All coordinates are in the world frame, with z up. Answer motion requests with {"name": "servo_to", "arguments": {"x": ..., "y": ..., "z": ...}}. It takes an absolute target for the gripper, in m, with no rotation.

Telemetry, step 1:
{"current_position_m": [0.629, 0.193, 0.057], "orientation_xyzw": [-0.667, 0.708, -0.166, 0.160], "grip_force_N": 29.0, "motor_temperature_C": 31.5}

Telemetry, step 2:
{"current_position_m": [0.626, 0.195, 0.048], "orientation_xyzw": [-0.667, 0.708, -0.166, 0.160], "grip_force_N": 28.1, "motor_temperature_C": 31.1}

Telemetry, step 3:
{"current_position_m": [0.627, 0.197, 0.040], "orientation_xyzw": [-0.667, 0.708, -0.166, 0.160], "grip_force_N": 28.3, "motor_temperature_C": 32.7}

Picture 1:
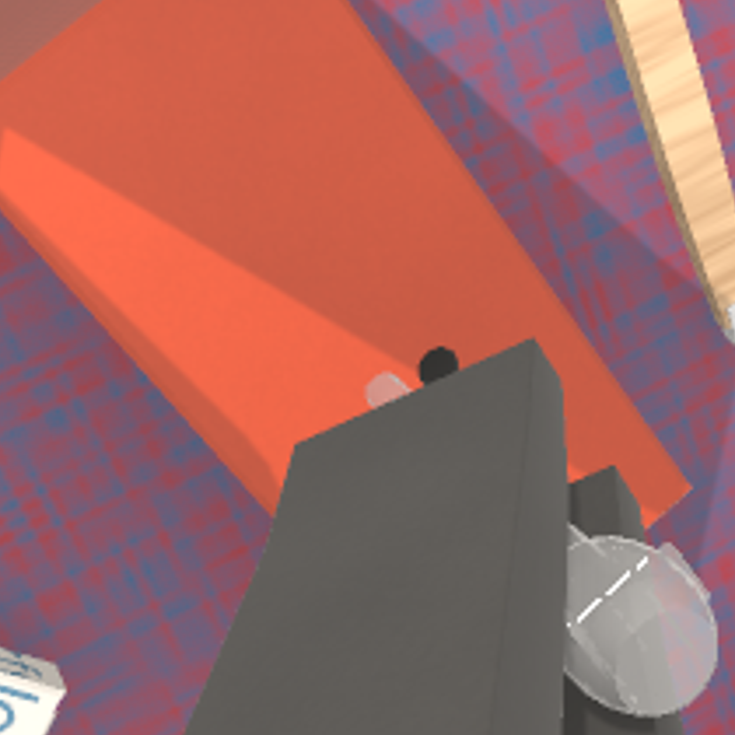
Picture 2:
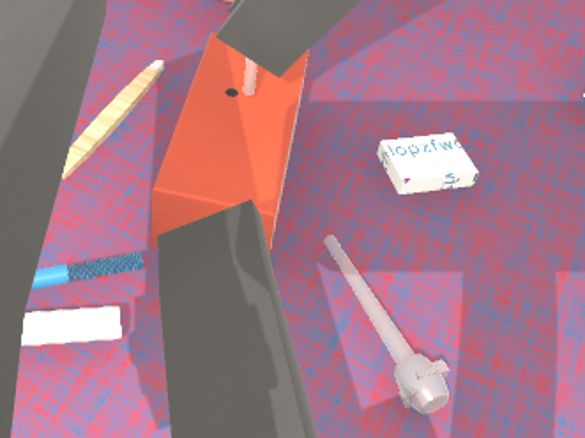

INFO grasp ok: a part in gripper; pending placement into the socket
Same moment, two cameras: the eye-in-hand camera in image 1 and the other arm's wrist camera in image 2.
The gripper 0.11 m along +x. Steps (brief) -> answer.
Now at [0.627, 0.197, 0.040]
Move by [0.110, 0.000, 0.000]
x: 0.627 + 0.110 = 0.737
y: 0.197 + 0.000 = 0.197
z: 0.040 + 0.000 = 0.040
Final answer: {"name": "servo_to", "arguments": {"x": 0.737, "y": 0.197, "z": 0.040}}
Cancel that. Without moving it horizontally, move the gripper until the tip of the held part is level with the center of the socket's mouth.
{"name": "servo_to", "arguments": {"x": 0.627, "y": 0.197, "z": 0.034}}
